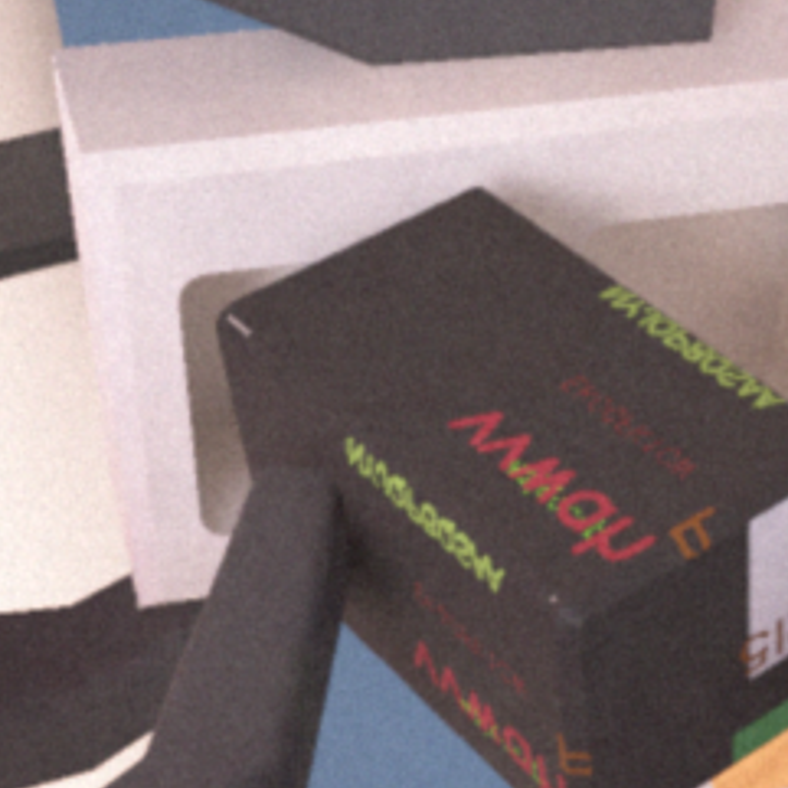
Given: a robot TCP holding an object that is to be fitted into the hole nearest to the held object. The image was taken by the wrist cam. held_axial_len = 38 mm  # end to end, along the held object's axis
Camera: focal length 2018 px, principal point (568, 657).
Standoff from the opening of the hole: 6.4 mm
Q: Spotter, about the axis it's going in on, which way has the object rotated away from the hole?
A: Counterclockwise
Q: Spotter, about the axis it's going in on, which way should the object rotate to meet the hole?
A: Clockwise
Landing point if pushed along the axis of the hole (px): (348, 320)
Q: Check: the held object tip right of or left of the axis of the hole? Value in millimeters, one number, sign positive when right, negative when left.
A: +2.3
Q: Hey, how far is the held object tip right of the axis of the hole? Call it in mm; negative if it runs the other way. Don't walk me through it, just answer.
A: +2.3
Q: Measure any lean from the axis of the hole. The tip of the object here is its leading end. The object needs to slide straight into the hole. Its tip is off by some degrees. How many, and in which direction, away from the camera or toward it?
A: 6 degrees, toward the camera.
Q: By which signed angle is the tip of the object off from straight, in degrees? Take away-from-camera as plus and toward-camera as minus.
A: -6°
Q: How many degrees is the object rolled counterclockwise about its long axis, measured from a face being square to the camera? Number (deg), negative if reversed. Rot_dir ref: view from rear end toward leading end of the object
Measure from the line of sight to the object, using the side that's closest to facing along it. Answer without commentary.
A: -31
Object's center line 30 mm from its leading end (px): (637, 593)
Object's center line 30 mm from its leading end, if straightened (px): (483, 642)
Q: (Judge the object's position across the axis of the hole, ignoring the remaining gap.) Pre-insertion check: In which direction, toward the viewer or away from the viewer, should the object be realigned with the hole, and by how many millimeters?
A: Away from the viewer, 5.9 mm
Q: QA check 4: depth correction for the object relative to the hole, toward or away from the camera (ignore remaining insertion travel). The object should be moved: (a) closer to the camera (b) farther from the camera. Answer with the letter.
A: b
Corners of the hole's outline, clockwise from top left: (175, 277), (497, 237), (492, 494), (202, 539)
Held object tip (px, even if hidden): (368, 368)
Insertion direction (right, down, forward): [-0.30, -0.65, 0.70]
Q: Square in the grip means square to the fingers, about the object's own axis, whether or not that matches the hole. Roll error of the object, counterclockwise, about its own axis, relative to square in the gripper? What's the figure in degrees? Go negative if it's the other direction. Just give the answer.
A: +8
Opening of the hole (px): (345, 393)
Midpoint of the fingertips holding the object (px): (592, 551)
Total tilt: 20°
